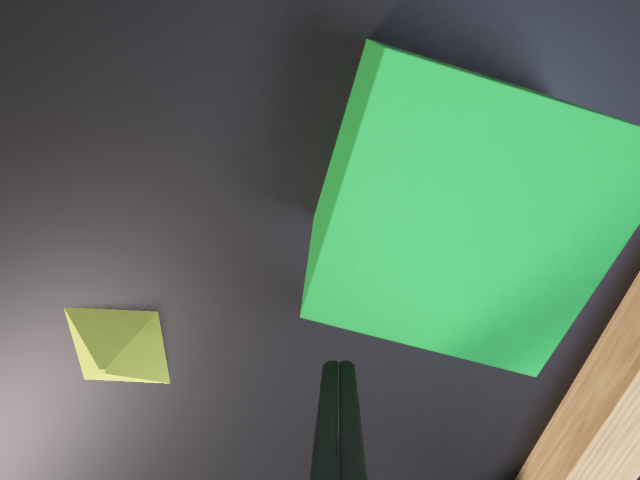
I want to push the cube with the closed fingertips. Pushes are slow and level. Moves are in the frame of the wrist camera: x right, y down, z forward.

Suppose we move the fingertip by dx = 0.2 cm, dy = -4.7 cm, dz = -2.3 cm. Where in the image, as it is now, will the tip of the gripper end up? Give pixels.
[347, 223]

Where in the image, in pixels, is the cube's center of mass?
[443, 191]

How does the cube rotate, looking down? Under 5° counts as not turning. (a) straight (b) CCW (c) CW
c
